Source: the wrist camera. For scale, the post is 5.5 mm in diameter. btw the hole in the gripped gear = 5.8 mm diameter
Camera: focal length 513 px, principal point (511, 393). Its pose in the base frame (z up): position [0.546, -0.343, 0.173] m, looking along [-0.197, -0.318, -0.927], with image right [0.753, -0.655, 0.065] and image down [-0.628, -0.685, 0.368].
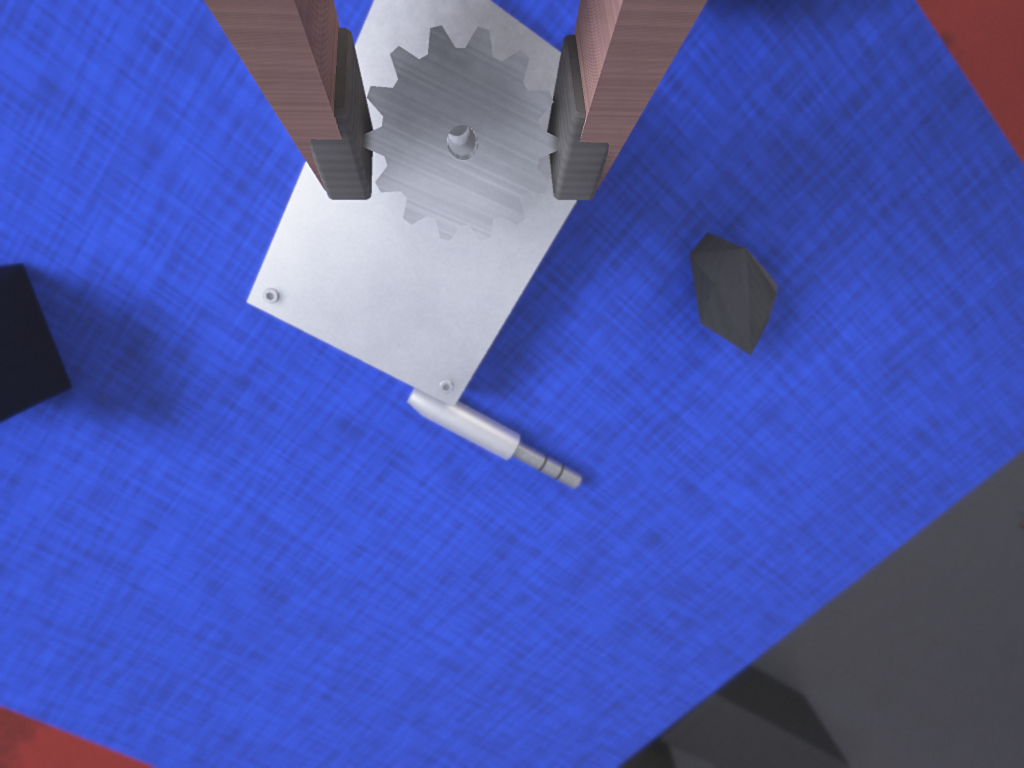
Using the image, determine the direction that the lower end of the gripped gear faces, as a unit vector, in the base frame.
[0.05, 0.11, -0.99]
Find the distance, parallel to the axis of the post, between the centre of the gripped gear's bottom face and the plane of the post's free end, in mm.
Hard to tell from nearly end-on: roughly 5 to 19 mm. A side view would help.
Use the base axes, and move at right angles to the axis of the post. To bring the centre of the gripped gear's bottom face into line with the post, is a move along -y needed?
no
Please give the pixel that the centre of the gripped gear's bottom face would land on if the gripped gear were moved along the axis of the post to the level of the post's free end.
(463, 144)
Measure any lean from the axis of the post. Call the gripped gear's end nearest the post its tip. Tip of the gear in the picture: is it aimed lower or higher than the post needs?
higher
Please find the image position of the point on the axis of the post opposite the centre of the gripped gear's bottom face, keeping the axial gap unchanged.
(454, 115)
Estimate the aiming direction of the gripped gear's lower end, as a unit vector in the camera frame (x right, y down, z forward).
[-0.10, -0.47, 0.88]
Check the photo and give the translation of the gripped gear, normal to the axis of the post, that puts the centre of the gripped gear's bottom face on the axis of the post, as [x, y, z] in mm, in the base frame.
[1.9, 4.3, 0.0]
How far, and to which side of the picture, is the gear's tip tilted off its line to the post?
2° to the left
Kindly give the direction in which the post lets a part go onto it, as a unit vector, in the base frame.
[0.00, 0.00, -1.00]
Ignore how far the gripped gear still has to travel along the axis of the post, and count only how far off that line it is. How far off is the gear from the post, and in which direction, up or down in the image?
4.5 mm down
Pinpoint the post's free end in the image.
(456, 122)
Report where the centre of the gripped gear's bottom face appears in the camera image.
(461, 140)
